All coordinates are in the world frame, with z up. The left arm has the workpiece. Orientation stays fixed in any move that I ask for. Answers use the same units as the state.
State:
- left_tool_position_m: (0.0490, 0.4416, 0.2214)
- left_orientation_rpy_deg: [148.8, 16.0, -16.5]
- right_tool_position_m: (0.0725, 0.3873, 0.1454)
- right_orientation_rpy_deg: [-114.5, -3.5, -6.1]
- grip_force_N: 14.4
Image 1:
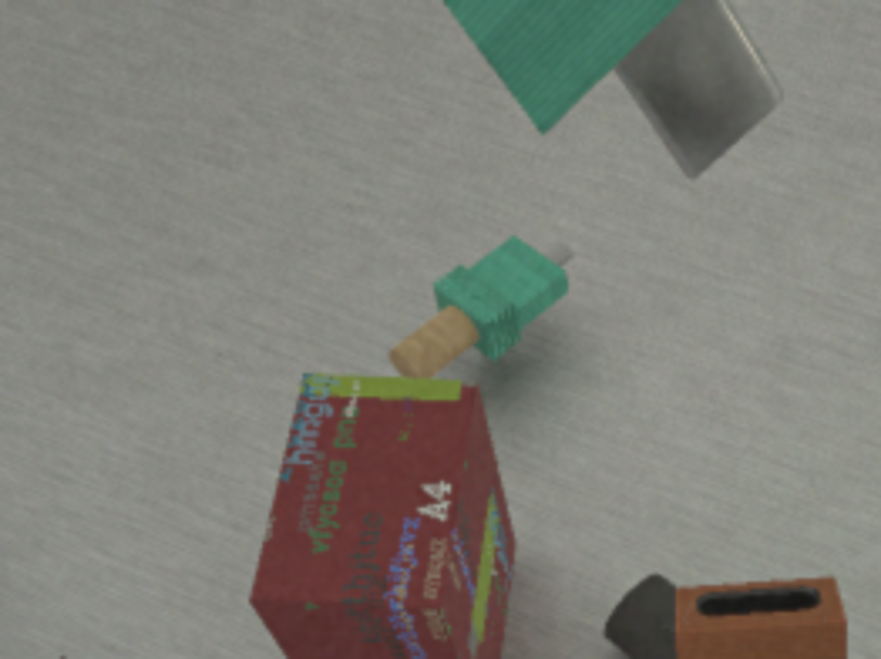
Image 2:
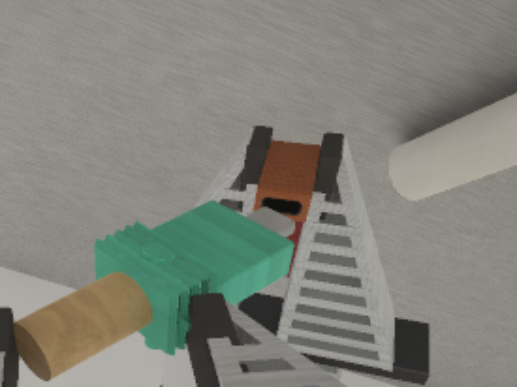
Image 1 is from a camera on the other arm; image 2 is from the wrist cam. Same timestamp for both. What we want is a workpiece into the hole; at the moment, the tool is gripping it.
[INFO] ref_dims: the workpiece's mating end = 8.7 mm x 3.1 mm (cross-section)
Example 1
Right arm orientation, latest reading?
[-114.5, -3.5, -6.1]
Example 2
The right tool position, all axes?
(0.0725, 0.3873, 0.1454)
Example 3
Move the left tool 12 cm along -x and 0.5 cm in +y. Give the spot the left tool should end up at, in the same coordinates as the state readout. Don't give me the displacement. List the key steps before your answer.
Now at (0.0490, 0.4416, 0.2214)
Move by (-0.1200, 0.0050, 0.0000)
x: 0.0490 - 0.1200 = -0.0710
y: 0.4416 + 0.0050 = 0.4466
z: 0.2214 + 0.0000 = 0.2214
=> (-0.0710, 0.4466, 0.2214)
